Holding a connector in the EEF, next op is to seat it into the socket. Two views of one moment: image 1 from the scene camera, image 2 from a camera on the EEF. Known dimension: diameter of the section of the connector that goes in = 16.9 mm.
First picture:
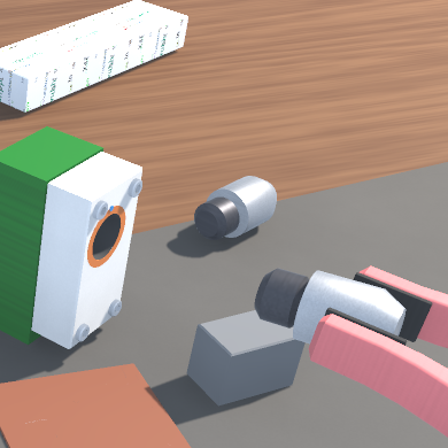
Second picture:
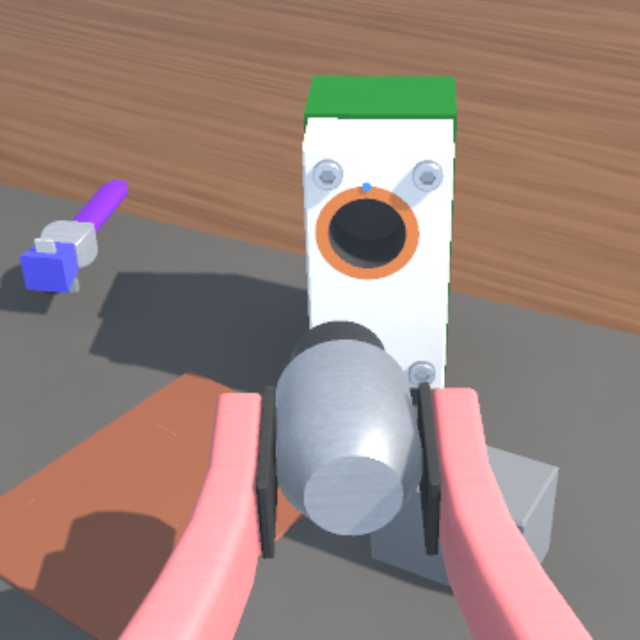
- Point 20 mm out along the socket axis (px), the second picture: (363, 278)
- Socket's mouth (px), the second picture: (367, 234)
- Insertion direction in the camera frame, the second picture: [0.06, -0.57, 0.82]
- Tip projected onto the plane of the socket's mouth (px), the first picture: (104, 224)
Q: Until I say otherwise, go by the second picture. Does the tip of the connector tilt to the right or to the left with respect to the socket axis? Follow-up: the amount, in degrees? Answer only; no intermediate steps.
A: Left, 6°
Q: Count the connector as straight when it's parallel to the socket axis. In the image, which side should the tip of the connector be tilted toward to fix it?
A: Right
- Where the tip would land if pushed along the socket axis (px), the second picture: (354, 208)
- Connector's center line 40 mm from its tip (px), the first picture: (395, 331)
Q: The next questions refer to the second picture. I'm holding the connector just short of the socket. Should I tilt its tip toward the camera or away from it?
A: Toward the camera.
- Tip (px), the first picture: (261, 291)
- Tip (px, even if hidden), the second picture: (337, 355)
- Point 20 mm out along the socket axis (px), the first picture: (156, 258)
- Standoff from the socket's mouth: 59 mm
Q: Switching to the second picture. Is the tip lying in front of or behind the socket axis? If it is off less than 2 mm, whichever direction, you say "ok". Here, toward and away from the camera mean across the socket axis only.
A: In front
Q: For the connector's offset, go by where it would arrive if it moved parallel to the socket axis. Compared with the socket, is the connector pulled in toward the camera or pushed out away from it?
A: Pulled in
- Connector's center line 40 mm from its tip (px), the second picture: (353, 494)
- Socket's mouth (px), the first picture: (106, 236)
